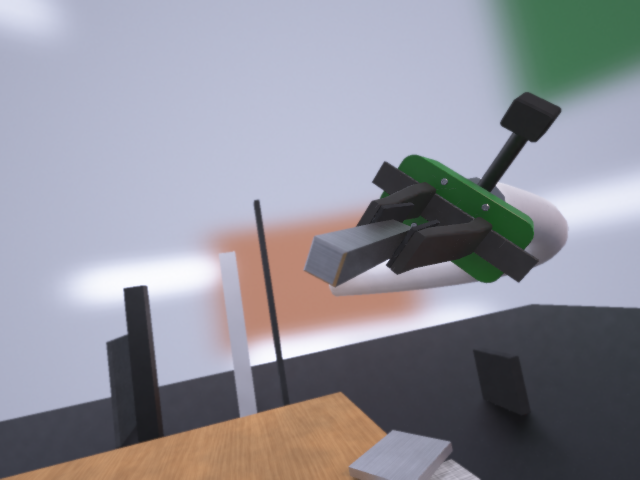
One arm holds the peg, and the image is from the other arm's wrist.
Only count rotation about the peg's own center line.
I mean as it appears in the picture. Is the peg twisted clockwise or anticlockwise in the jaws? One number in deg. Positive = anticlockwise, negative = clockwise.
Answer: 13
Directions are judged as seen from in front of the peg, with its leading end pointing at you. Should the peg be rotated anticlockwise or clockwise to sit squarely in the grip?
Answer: clockwise
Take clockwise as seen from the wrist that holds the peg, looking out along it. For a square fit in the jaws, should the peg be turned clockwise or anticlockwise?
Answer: anticlockwise
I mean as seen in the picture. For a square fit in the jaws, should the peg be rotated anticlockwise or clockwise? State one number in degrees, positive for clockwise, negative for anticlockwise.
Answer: 13
